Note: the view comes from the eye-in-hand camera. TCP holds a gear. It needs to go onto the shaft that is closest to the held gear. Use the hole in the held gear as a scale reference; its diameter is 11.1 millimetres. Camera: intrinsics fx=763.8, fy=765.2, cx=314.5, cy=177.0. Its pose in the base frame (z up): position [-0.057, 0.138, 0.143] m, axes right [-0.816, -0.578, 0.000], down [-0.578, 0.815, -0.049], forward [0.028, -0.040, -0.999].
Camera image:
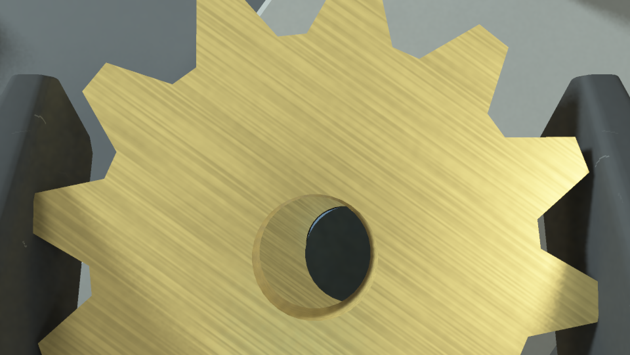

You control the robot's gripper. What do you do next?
Shift the gear 4 mm right and 1 mm toward the bottom of the picture. Then guide it straight on.
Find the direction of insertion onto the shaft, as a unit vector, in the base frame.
[0.00, 0.00, -1.00]
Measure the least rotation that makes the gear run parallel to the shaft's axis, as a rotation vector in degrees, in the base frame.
[0, 0, 0]
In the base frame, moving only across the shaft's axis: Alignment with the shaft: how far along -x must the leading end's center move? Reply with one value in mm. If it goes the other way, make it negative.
4
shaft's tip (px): [353, 253]
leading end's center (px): [315, 252]
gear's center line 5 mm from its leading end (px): [315, 254]
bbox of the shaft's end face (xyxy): [305, 205, 401, 302]
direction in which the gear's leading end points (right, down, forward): [0.00, 0.05, 1.00]
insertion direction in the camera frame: [0.00, 0.05, 1.00]
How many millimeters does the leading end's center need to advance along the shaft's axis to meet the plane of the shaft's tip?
Hard to tell from nearly end-on: probably 1 to 12 mm. A side view would settle it.
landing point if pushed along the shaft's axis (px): [315, 248]
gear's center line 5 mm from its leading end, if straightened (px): [315, 254]
